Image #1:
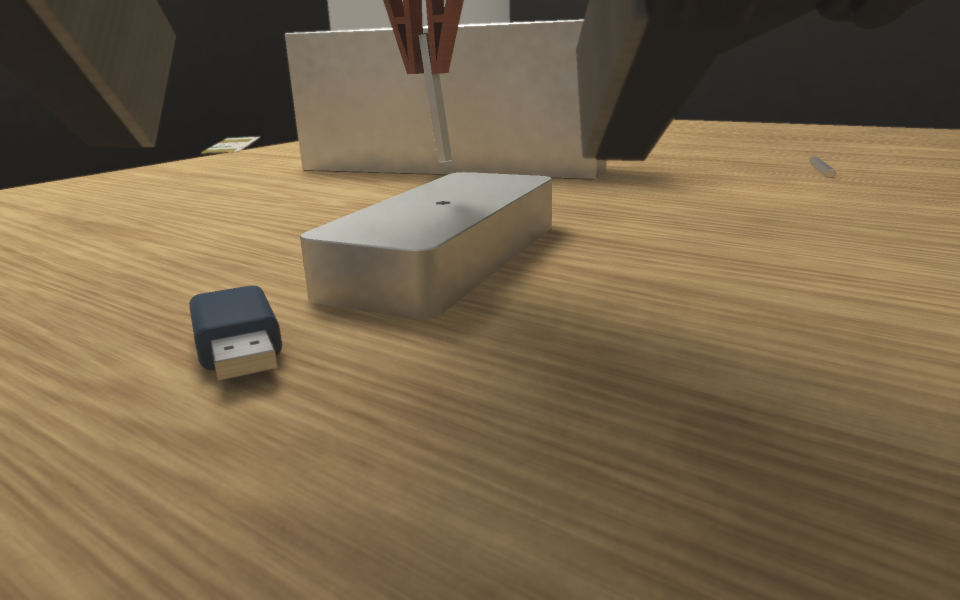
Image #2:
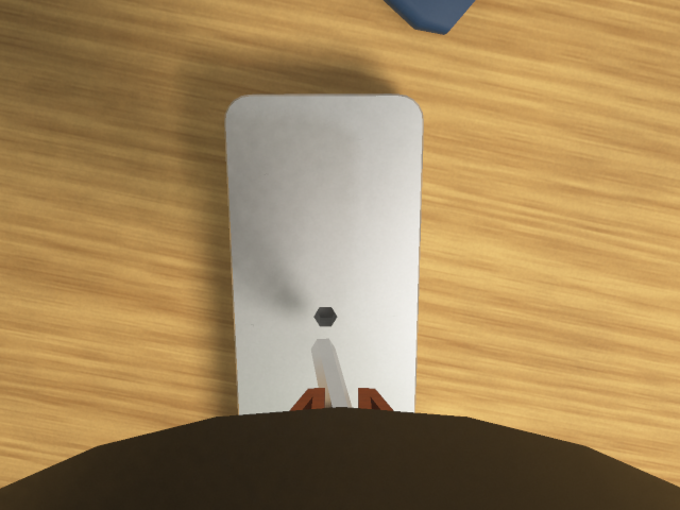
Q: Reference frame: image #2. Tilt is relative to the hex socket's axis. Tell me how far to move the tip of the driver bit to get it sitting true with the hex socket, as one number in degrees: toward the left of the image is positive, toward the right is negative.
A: -7°

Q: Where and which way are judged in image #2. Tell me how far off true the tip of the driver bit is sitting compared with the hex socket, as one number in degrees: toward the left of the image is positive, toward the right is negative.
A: 7°

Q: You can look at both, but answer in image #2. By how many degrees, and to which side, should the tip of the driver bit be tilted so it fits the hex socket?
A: 7° to the right

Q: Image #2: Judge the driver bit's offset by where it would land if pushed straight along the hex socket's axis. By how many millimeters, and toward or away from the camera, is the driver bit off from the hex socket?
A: 2.4 mm away from the camera.

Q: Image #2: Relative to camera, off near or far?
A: Far

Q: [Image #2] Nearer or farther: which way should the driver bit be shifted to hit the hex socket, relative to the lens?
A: Nearer
